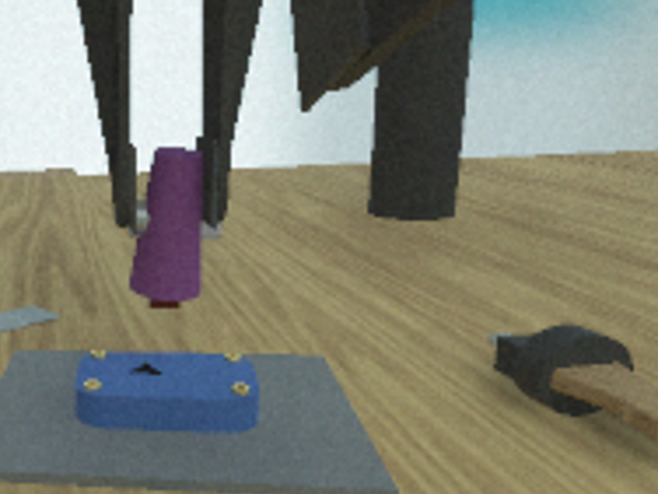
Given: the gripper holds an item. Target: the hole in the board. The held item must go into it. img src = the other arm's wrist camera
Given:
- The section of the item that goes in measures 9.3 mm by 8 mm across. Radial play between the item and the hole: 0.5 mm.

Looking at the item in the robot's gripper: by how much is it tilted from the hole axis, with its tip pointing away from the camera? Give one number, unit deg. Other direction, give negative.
4

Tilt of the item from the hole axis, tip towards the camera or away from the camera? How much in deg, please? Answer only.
Away, 4°

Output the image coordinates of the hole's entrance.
[145, 370]

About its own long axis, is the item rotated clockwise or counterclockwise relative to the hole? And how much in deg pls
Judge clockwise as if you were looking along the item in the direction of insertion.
Hard to tell from this view: probably between 28° clockwise and 23° counterclockwise. A closer look or another angle would help.

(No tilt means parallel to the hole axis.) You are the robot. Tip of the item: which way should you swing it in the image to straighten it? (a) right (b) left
a

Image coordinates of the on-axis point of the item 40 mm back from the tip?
[176, 168]

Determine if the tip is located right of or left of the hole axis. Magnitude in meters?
Right, 0.0049 m

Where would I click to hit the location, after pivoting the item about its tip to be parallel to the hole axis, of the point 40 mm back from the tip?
[163, 166]

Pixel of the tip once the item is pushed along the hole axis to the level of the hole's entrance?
[162, 370]
